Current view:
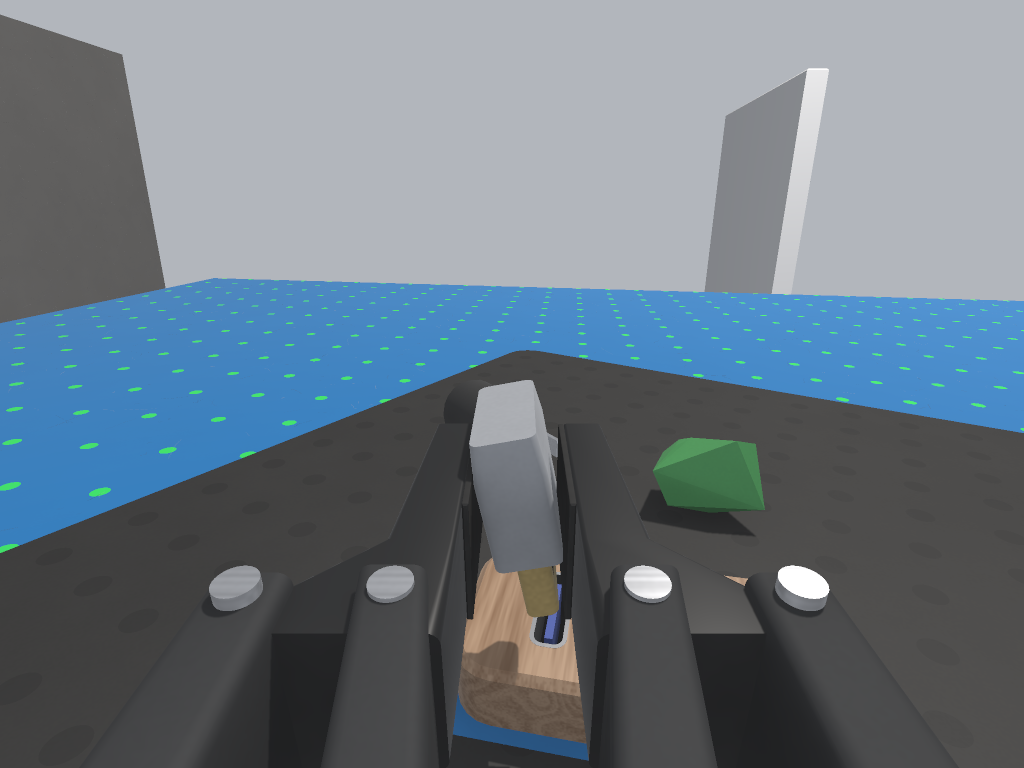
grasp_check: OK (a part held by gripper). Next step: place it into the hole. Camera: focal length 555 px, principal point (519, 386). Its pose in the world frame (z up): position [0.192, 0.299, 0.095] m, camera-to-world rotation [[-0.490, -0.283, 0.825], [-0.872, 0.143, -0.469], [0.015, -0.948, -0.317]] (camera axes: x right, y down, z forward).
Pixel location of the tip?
(541, 577)
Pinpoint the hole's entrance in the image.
(553, 606)
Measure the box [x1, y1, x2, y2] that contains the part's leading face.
[526, 542, 560, 619]
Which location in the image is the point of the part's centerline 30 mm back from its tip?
(508, 429)
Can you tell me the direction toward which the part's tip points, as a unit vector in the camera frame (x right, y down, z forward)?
[0.19, 0.91, 0.36]
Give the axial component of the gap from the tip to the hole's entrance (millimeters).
16.6 mm
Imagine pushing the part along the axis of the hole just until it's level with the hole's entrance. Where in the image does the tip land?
(540, 645)
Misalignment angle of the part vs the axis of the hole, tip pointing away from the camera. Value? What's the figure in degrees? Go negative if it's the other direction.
-1
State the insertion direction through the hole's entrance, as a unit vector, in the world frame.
[0.07, -0.06, -1.00]
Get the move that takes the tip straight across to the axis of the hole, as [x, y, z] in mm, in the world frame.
[7.0, -7.4, 0.9]
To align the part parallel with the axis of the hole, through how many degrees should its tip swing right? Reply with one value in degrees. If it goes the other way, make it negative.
-11
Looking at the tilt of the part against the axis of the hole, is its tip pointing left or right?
Right
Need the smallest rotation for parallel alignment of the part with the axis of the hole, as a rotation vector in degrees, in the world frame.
[9, -7, 1]
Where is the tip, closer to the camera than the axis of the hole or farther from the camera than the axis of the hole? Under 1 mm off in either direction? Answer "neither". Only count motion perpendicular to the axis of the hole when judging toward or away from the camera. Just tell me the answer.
Closer
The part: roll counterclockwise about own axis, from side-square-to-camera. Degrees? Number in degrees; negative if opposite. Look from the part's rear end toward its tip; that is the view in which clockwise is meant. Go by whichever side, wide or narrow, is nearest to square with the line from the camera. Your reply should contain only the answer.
-7
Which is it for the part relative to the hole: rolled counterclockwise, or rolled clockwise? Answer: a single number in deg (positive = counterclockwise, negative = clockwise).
11
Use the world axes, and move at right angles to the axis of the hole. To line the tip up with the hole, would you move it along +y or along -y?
-y
